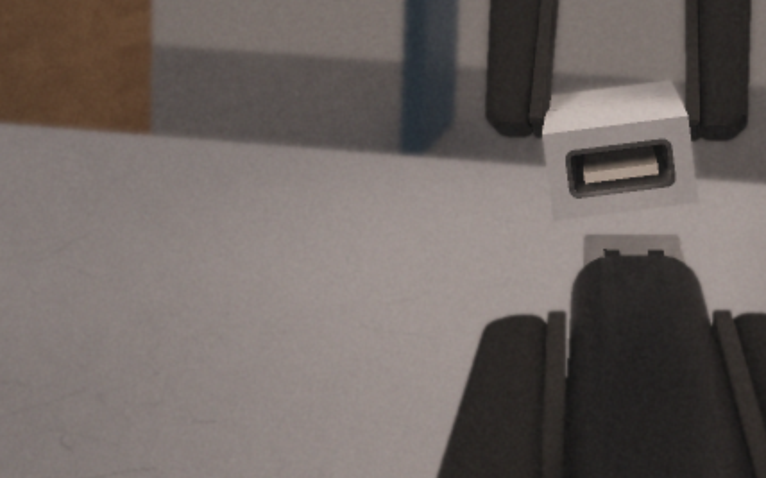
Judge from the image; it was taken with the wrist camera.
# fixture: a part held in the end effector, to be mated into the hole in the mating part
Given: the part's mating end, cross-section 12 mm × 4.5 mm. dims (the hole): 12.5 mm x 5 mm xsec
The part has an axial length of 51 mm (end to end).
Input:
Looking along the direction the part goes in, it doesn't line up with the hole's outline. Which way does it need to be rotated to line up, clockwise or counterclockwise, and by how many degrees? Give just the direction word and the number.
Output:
counterclockwise 8
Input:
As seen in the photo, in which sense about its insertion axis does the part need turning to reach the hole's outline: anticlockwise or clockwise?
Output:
anticlockwise
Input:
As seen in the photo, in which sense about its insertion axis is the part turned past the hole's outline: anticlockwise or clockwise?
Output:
clockwise
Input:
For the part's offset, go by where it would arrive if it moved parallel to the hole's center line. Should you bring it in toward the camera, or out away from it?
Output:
In toward the camera
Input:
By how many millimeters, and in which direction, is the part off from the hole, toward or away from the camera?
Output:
9.8 mm away from the camera
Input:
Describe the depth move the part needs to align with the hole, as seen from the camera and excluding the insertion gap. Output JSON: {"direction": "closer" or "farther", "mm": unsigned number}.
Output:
{"direction": "closer", "mm": 9.8}
